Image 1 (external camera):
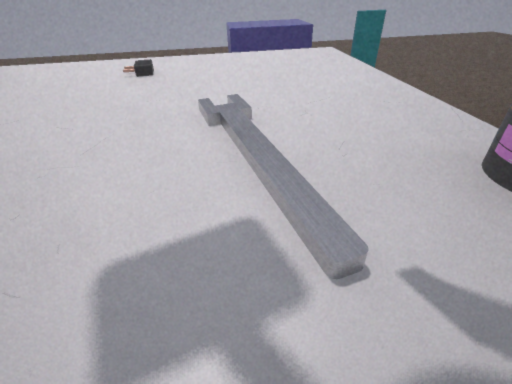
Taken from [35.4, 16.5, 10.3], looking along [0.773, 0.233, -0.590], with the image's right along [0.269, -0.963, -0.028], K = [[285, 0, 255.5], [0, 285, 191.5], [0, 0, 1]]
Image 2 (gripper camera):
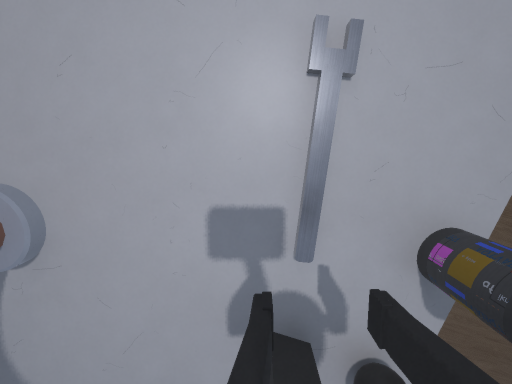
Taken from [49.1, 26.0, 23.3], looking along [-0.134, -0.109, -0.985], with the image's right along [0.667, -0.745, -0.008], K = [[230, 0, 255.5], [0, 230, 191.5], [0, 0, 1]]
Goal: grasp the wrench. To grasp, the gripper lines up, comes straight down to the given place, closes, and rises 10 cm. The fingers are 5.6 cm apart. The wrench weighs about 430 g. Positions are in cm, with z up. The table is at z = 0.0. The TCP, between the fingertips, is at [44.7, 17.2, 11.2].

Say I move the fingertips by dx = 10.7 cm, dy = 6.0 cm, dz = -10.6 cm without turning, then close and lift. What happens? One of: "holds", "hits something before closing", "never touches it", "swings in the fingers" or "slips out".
holds

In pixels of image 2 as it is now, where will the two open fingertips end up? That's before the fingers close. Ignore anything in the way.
[294, 123] and [353, 121]
